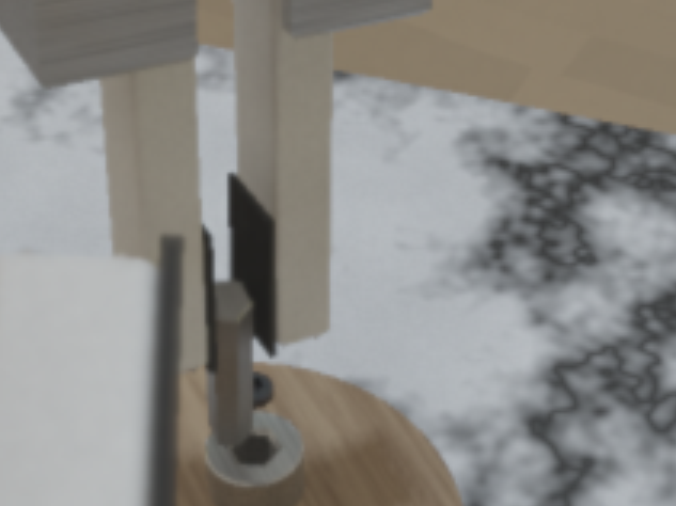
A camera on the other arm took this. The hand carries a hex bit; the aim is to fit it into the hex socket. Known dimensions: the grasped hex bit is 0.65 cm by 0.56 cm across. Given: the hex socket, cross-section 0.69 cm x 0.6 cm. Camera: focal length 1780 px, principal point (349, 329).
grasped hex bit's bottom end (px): (230, 429)
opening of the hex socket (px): (253, 446)
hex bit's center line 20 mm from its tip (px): (229, 379)
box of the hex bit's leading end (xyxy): [209, 410, 251, 447]
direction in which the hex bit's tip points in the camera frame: [-0.05, 0.39, 0.92]
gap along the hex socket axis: 1 mm
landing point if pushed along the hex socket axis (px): (231, 434)
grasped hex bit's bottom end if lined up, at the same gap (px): (253, 441)
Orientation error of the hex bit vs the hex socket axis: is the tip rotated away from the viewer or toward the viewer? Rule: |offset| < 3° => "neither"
away
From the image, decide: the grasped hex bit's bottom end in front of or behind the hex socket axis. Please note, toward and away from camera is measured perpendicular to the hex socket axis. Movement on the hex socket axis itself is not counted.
behind
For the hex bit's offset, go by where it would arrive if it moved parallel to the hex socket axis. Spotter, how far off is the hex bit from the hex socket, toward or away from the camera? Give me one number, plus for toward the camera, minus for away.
-3 mm
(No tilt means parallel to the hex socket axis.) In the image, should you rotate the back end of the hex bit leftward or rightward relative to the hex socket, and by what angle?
Leftward, 2°
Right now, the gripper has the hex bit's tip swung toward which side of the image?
Left
